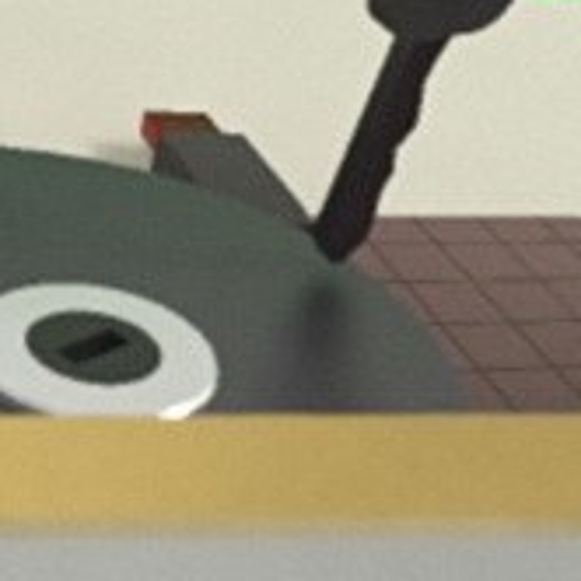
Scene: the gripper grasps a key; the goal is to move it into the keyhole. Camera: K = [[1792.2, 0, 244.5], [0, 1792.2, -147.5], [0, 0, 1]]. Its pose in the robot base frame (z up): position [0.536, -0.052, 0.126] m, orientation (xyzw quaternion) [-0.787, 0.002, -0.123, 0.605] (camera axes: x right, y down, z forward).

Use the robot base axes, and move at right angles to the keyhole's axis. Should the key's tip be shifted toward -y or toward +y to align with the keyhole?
-y
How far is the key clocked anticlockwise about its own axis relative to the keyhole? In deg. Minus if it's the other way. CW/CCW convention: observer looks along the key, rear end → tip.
-7
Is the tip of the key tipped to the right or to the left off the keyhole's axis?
left
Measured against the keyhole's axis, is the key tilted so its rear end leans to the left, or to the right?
right
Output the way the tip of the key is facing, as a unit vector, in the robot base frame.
[-0.12, 0.16, -0.98]
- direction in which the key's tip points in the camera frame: [-0.33, 0.87, 0.36]
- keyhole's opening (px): (93, 347)
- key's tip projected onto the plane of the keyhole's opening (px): (330, 259)
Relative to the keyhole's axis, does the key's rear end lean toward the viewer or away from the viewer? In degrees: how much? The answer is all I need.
7° toward
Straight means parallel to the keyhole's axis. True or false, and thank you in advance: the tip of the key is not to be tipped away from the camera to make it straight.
True
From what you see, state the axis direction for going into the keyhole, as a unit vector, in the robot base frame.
[0.00, 0.00, -1.00]
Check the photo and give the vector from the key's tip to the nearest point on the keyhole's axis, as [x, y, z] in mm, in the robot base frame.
[-28.1, -23.0, 0.0]
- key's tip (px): (331, 255)
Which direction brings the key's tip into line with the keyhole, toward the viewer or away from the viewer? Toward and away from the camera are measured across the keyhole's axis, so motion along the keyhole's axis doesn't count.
toward
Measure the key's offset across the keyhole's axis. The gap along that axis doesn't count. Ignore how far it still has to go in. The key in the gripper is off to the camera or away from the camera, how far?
Away from the camera, 29.1 mm.
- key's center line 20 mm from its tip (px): (396, 106)
